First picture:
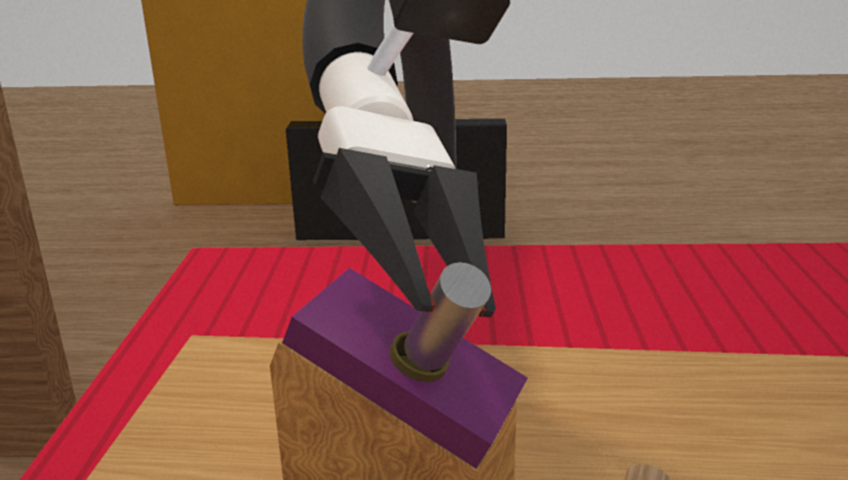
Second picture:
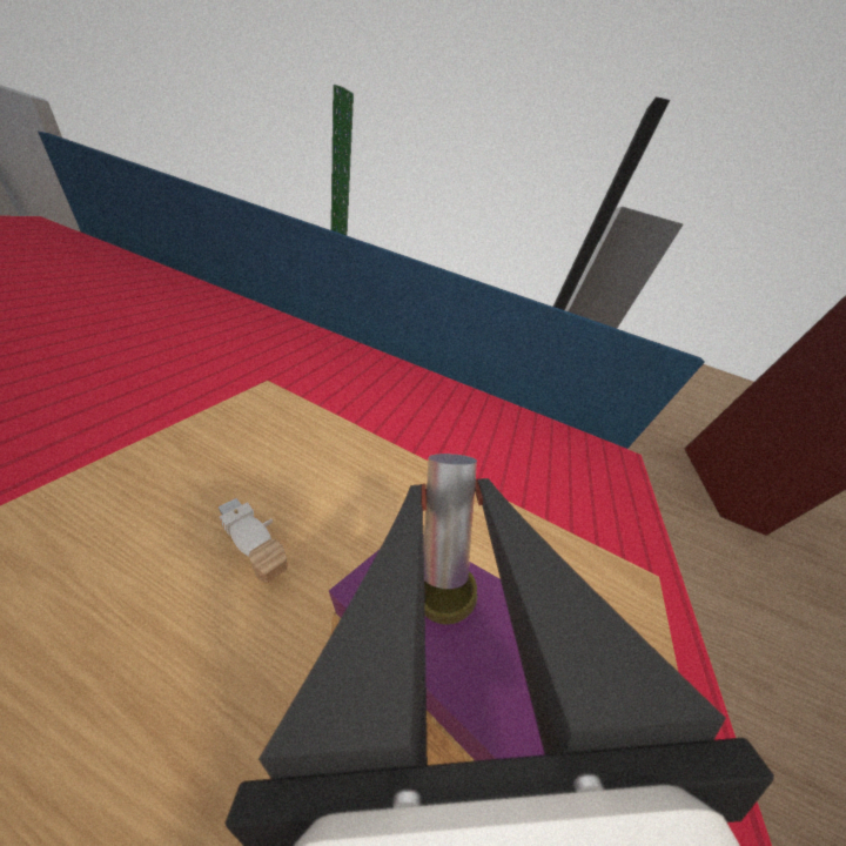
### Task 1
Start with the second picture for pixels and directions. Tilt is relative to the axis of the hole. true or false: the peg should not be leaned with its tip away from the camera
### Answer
false
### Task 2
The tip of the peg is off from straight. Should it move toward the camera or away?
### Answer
away
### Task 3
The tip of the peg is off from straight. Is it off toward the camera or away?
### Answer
toward
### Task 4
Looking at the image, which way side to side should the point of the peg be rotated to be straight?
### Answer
Right
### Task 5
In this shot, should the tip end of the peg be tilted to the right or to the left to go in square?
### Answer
It should be tilted to the right.
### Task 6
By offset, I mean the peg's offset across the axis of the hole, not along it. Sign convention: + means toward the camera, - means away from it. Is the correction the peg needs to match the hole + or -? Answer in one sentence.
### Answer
The correction is +.
